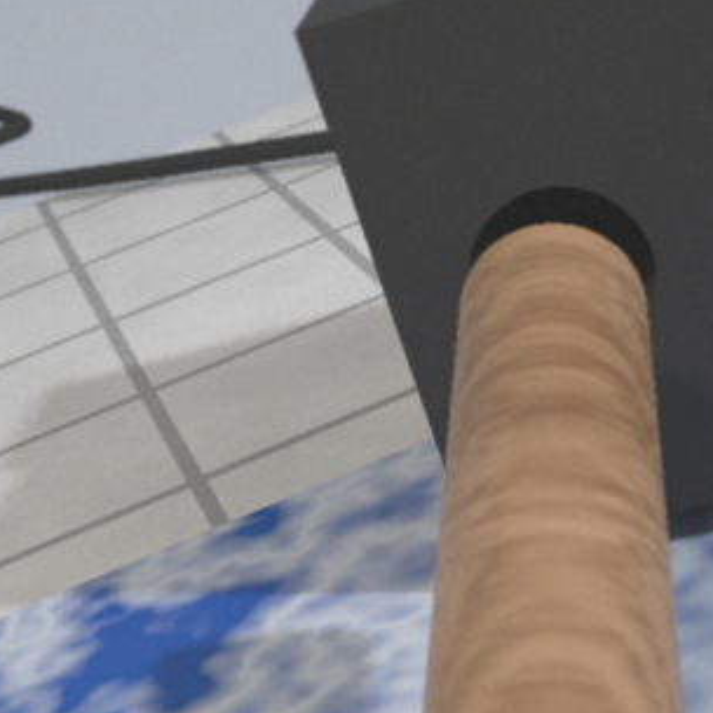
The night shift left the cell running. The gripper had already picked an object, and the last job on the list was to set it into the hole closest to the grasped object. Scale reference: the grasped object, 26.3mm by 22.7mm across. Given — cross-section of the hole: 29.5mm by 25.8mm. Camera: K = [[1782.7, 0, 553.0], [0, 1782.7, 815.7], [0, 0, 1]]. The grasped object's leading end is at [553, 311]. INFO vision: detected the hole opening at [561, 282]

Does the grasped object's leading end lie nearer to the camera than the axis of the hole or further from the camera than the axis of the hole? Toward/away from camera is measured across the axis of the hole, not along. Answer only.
nearer

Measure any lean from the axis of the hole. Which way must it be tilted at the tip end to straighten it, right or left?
right

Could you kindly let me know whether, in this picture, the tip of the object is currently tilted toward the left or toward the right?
The tip is tilted toward the left.

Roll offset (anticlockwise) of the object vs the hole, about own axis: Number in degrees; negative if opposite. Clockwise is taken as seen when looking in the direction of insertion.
-16

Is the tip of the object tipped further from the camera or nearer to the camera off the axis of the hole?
nearer

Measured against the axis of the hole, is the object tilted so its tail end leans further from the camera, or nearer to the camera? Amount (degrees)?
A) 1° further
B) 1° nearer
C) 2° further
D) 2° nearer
C

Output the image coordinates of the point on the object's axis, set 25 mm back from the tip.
[553, 408]

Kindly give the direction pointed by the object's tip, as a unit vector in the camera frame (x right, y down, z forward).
[0.00, -0.65, 0.76]

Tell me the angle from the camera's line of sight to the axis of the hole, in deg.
21

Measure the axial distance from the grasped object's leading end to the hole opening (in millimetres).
24.7

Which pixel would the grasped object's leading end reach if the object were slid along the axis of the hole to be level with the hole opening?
[563, 240]

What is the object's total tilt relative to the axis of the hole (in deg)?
4
